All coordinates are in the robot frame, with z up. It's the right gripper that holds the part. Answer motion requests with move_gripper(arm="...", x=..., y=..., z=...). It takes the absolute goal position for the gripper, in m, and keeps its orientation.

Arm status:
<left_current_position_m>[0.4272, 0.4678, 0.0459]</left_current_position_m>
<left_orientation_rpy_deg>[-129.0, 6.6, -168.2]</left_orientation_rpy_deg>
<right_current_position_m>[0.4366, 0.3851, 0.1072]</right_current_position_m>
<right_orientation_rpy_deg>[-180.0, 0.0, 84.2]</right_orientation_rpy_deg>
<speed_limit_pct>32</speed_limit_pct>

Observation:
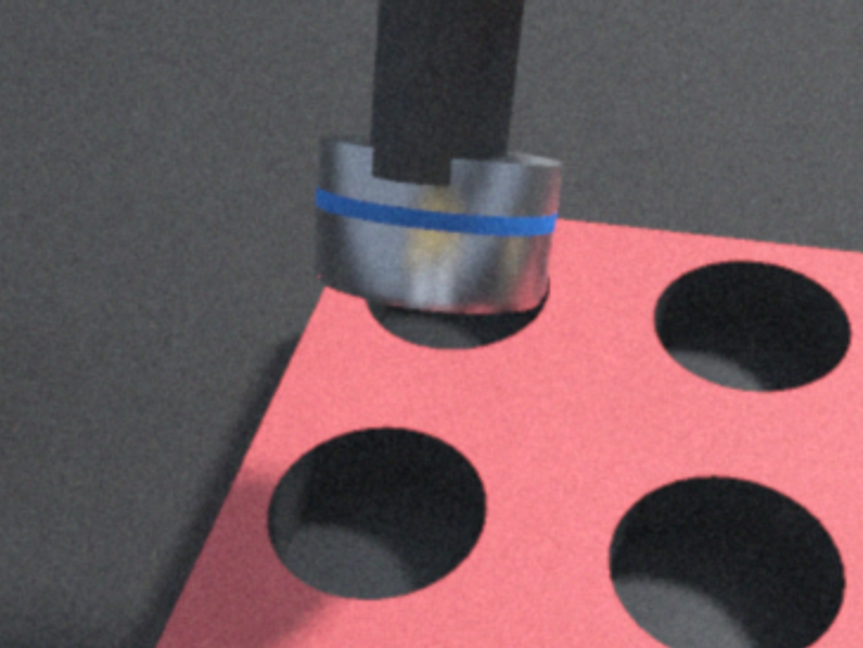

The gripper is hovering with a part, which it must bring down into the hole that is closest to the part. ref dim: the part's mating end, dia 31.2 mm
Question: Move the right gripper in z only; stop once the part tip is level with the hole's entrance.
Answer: move_gripper(arm="right", x=0.4366, y=0.3851, z=0.0734)
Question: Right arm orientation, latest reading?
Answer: [-180.0, 0.0, 84.2]
